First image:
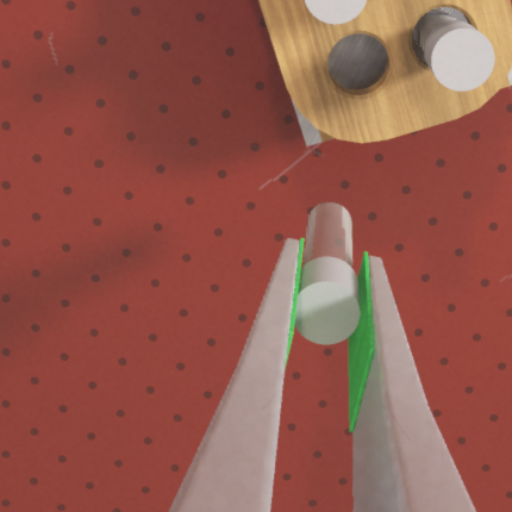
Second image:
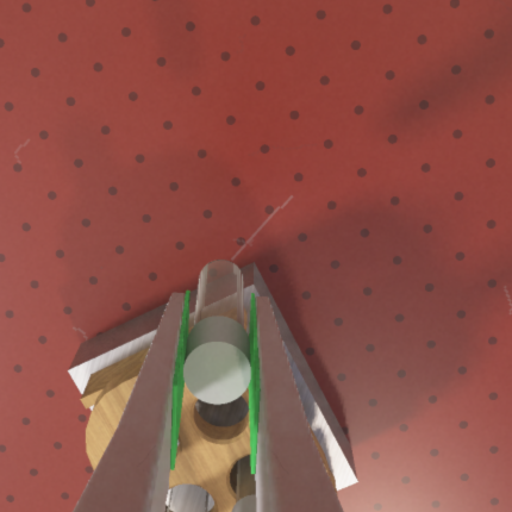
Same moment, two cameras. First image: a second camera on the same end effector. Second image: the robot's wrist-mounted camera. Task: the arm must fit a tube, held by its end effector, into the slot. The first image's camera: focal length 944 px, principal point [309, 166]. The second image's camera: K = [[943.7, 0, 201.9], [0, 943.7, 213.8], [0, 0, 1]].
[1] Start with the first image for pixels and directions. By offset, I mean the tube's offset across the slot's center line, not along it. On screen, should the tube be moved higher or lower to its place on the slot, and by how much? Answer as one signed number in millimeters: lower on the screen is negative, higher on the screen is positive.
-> +36 mm
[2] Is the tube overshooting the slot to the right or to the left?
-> left
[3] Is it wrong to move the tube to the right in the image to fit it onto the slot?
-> No
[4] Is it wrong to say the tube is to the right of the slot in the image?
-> Yes
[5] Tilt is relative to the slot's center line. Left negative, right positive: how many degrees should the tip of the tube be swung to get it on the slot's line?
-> -2°
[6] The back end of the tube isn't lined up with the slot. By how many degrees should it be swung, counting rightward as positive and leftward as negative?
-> +2°
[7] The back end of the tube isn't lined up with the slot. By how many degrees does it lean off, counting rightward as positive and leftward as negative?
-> -2°
